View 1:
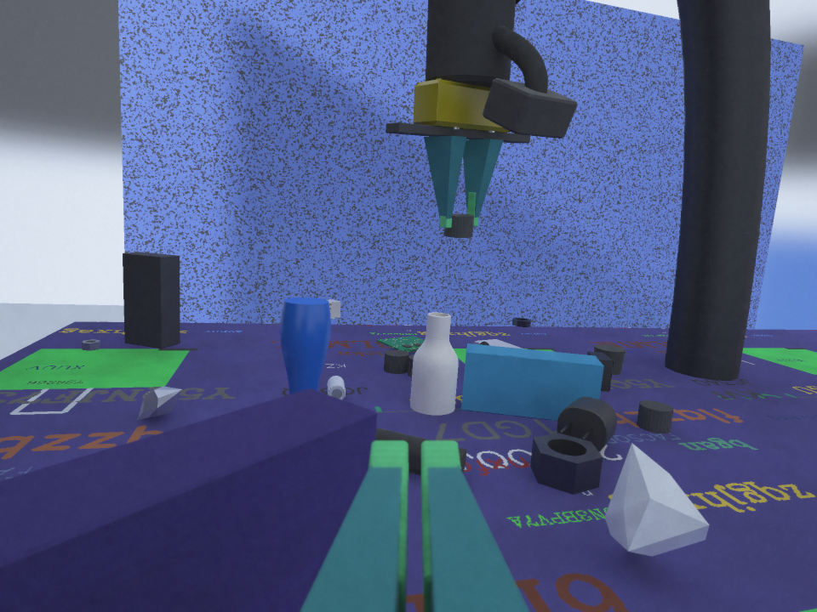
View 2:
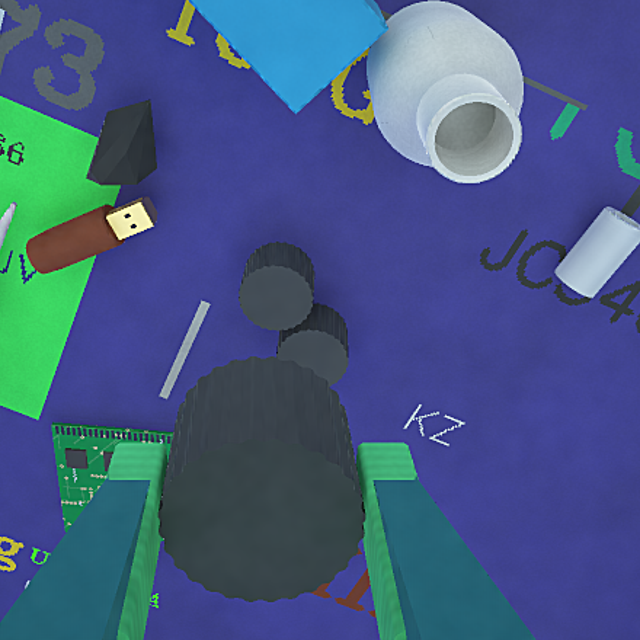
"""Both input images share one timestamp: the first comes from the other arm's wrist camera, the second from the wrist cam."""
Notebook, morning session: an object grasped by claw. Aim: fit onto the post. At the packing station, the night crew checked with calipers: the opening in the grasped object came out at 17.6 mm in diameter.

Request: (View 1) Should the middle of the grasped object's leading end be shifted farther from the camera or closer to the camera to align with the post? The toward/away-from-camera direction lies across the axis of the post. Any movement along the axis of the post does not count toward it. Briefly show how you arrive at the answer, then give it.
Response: View 1: leading end at (458,236), post at (439,314)
View 2: leading end at (261,431), post at (473,139)
Let g be the gap along the axis, d the offset away from view 1's camera, and s the offset to the right in view 1
s ≈ 9.5 mm
In view 1 it looks 60.5 mm out along the axis: 0.98 g + 0.18 d = 60.5
In view 2 it looks -39.2 mm across the axis (right is positive): -0.98 d - 0.22 s = -39.2
Solving: g = 54.8 mm, d = 37.9 mm
Answer: Closer
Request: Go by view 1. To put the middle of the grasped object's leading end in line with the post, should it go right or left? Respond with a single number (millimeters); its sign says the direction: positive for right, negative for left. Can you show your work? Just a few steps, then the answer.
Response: Leading end at (458,236), post at (439,314)
Gap along the axis ≈ 54.6 mm
Pushed straight on, it lands at (452,306)
Its miss has a component of 13.0 px right
Scale that way ≈ 1.36 px/mm
Offset = 13.0 / 1.36 = 9.6 mm
Answer: -9.6
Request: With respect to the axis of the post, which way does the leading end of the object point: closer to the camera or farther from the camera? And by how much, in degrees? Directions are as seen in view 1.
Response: Farther, 6 degrees
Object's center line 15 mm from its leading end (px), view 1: (459,216)
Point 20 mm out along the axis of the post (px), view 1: (441,286)
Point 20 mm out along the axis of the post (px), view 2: (497,178)
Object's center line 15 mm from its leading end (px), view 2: (261,519)
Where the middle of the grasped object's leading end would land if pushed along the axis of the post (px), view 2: (288,245)
